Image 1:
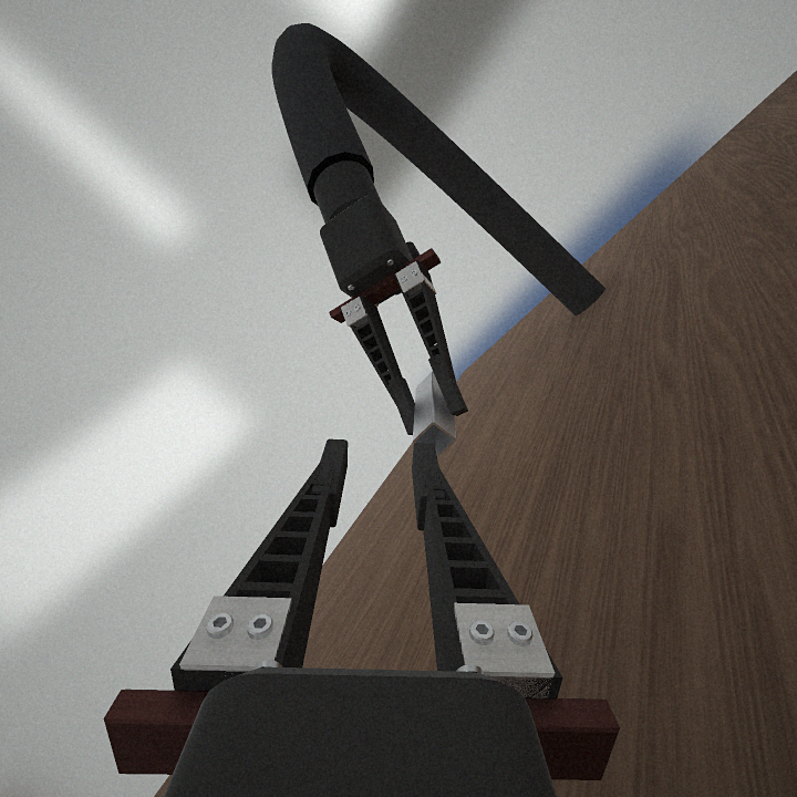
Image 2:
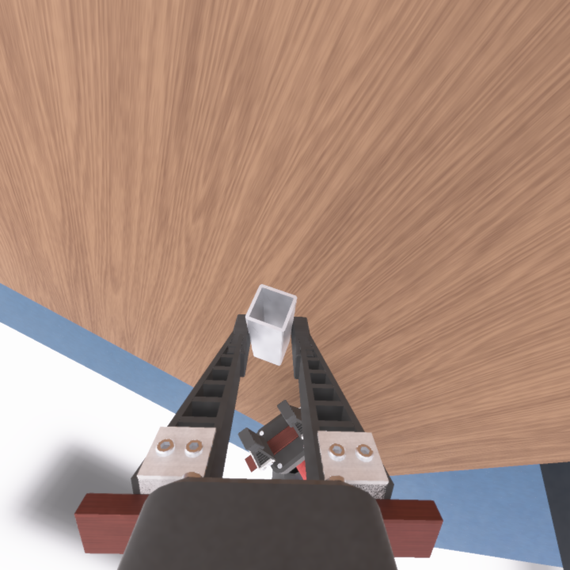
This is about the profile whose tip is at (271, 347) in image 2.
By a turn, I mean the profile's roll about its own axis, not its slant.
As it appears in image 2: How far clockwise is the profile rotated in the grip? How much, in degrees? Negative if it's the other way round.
19
